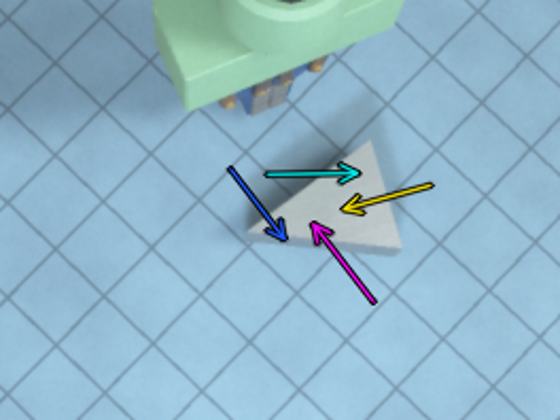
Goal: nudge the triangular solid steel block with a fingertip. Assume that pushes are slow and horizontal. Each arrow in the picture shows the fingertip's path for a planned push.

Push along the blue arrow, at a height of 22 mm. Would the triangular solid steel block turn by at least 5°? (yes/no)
yes
